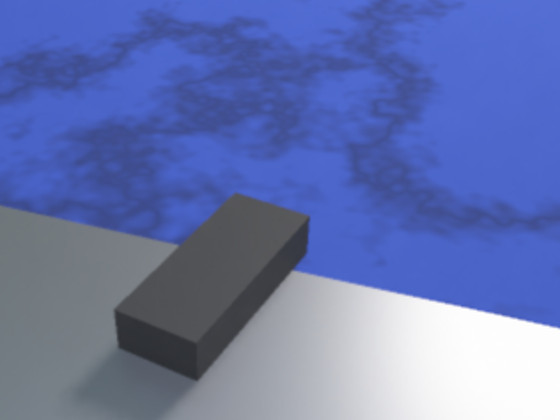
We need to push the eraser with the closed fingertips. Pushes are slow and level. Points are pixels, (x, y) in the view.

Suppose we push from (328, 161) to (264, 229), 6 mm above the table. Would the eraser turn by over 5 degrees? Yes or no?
No
